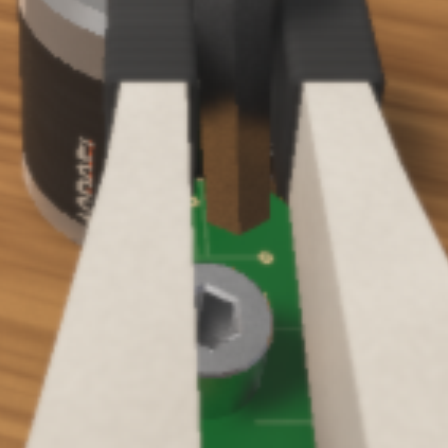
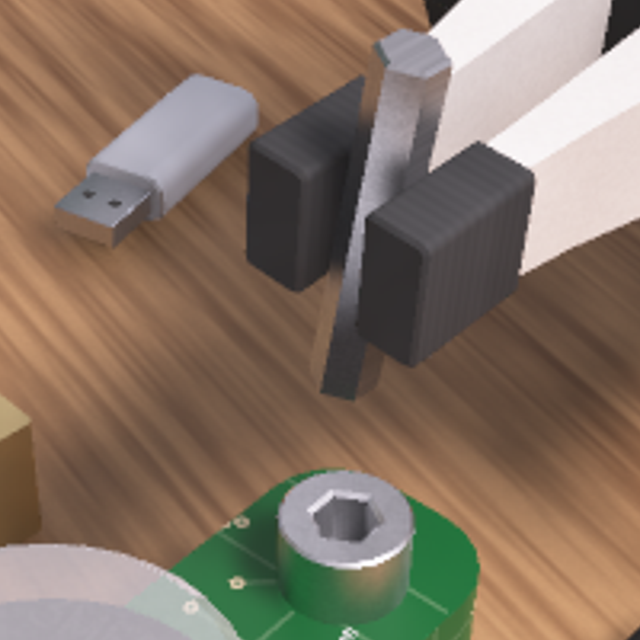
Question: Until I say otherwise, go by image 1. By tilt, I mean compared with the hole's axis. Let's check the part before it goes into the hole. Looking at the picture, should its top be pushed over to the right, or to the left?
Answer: Right

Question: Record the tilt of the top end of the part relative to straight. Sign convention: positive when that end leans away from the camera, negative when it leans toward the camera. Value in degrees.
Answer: -3°

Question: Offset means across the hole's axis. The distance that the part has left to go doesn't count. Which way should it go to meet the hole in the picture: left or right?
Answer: Left
